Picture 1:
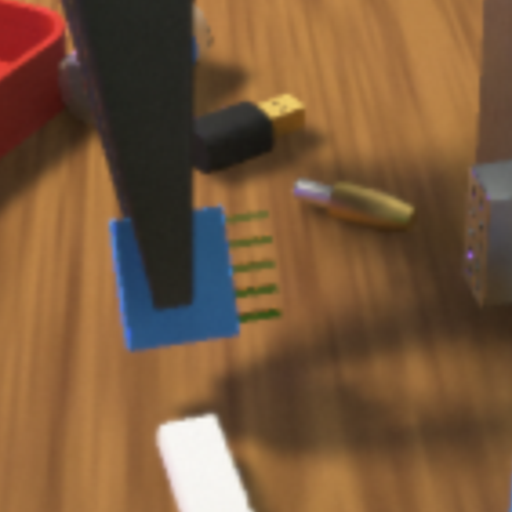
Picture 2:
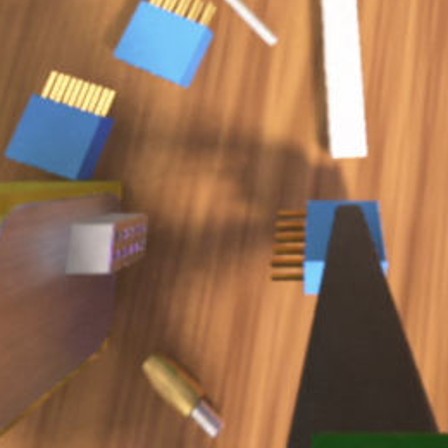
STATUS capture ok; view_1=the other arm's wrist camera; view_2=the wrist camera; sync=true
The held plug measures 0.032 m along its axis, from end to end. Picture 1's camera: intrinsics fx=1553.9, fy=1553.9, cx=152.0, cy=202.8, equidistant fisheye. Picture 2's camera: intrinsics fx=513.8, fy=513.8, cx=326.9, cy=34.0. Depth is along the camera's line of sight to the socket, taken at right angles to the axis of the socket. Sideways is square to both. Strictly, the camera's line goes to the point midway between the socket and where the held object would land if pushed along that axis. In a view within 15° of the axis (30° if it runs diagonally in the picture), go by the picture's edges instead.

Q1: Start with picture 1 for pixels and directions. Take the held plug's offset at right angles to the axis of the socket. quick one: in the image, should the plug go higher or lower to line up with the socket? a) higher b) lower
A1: b
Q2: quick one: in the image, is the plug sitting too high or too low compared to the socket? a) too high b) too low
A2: a
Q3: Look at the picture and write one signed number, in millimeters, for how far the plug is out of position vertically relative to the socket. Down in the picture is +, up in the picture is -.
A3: -1.0 mm
